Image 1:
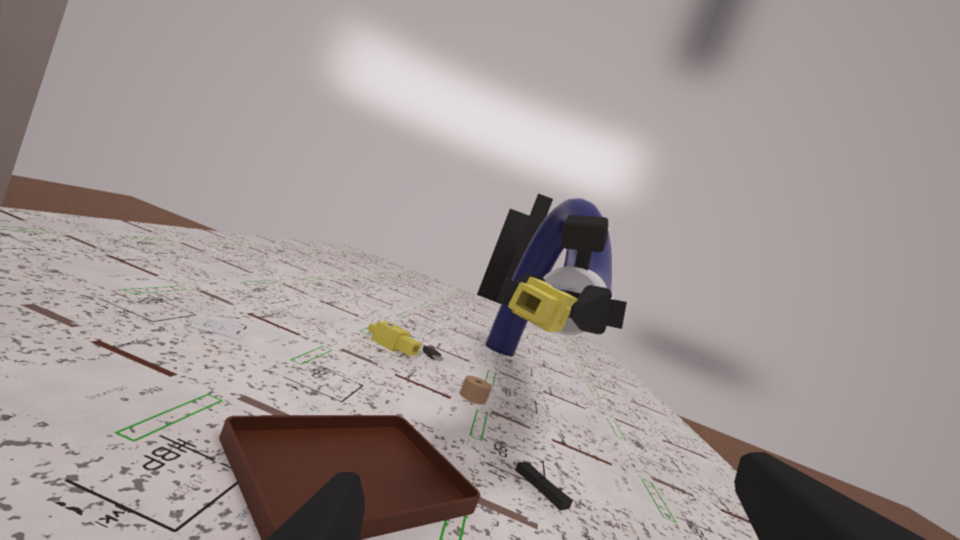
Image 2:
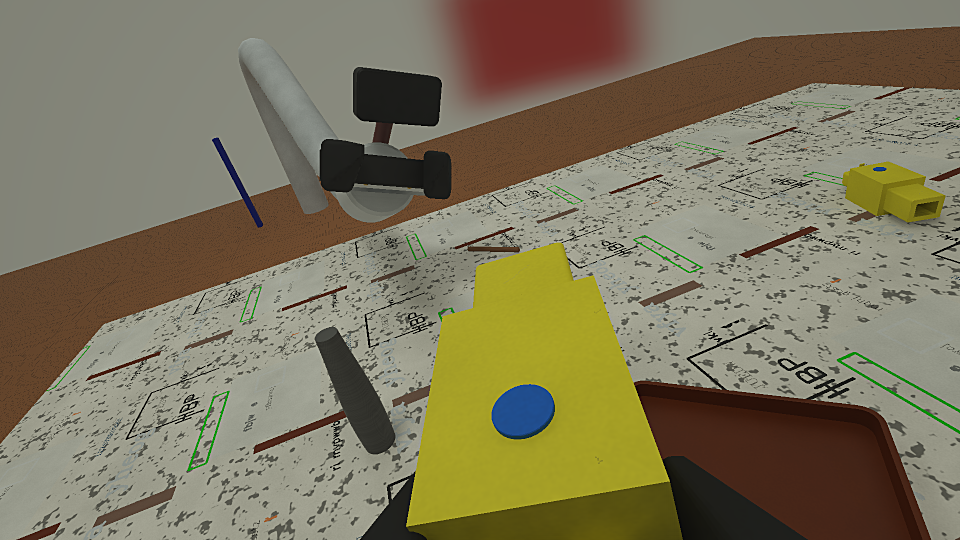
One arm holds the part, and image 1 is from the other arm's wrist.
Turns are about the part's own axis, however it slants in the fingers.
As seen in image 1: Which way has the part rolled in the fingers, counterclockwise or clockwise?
Clockwise

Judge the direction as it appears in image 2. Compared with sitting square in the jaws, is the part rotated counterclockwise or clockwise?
Counterclockwise
